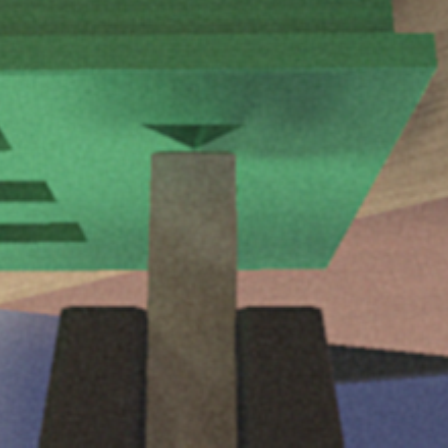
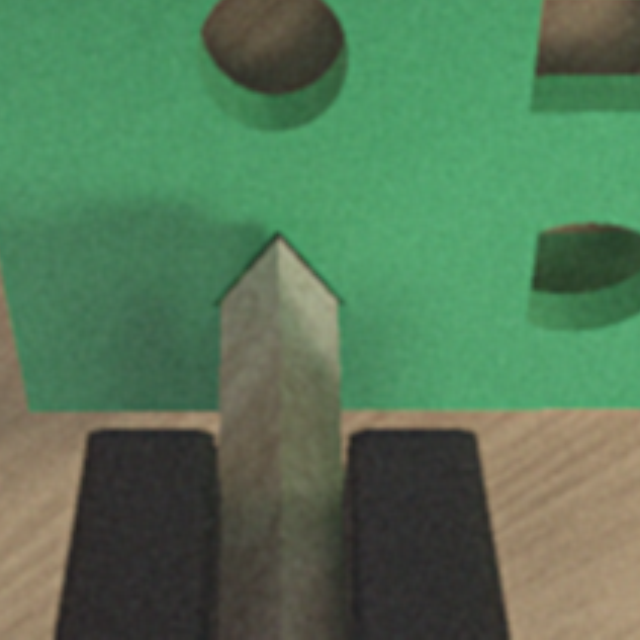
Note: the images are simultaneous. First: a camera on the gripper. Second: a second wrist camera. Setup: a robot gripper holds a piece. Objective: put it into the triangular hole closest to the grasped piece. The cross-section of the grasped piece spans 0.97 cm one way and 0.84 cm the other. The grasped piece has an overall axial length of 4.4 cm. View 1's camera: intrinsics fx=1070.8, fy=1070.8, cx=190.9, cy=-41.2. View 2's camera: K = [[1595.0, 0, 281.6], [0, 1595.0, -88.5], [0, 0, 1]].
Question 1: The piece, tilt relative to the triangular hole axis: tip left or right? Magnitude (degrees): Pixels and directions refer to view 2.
Left, 0.7°
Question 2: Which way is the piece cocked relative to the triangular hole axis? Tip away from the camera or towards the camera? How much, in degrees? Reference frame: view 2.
0.0°
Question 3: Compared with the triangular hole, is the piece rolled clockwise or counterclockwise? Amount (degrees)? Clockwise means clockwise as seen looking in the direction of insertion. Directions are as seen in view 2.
Clockwise, 0.9°
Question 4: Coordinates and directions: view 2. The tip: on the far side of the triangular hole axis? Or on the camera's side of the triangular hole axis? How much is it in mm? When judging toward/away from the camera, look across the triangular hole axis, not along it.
Camera's side, 3.1 mm
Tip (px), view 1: [193, 156]
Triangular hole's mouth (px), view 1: [193, 133]
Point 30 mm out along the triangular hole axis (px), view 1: [195, 418]
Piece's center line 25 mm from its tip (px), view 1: [191, 387]
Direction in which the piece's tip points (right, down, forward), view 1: [0.01, -0.90, 0.44]
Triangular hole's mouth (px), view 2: [278, 280]
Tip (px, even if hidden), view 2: [279, 275]
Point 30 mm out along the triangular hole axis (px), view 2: [276, 622]
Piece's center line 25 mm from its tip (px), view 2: [281, 557]
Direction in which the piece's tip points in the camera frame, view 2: [-0.01, -0.64, 0.77]
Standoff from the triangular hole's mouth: 1.8 mm
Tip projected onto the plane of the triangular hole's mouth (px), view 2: [279, 258]
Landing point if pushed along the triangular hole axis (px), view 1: [193, 141]
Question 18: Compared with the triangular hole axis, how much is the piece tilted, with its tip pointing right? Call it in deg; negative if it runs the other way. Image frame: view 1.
0.7
